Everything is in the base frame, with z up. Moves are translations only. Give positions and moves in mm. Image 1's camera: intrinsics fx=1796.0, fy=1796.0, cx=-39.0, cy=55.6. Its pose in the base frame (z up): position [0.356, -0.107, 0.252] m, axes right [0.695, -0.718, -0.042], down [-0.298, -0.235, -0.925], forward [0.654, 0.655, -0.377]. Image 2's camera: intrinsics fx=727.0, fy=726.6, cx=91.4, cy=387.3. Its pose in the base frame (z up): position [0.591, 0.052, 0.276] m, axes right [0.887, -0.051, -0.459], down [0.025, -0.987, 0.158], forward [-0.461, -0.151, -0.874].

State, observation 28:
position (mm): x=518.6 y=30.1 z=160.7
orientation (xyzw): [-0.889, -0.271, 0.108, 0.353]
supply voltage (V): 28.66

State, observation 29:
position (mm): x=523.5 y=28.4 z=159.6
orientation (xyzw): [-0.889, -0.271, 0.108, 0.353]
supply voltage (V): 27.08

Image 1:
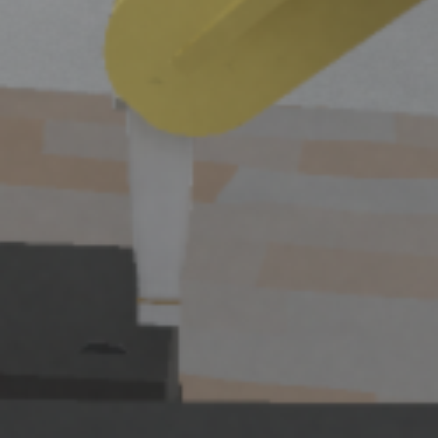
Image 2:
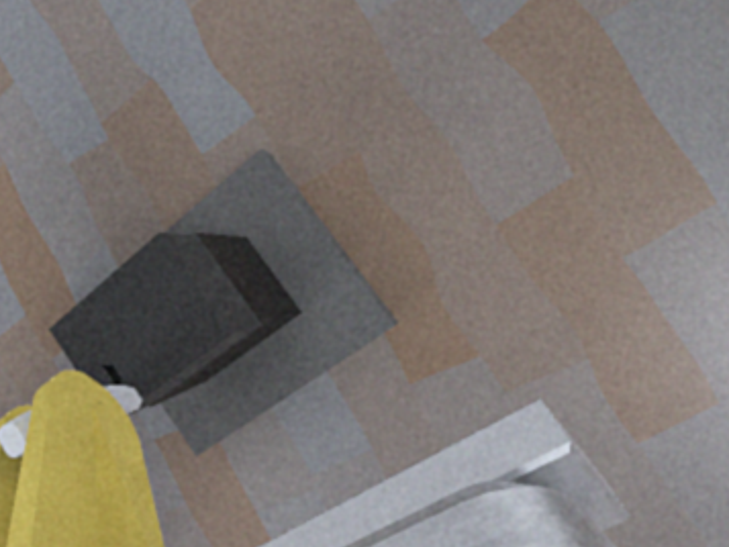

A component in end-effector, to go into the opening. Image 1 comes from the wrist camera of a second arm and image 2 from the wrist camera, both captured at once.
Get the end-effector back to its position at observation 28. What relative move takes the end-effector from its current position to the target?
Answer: x=-4.9 y=1.7 z=1.1

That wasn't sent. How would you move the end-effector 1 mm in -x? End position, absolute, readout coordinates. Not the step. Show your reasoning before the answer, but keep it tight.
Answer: Now at x=523.5 y=28.4 z=159.6
Move by x=-1.0 y=0.0 z=0.0
x: 523.5 - 1.0 = 522.5
y: 28.4 + 0.0 = 28.4
z: 159.6 + 0.0 = 159.6
Answer: x=522.5 y=28.4 z=159.6

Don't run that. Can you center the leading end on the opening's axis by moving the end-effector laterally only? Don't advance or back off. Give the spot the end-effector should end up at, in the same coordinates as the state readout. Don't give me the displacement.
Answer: x=516.9 y=32.8 z=159.6
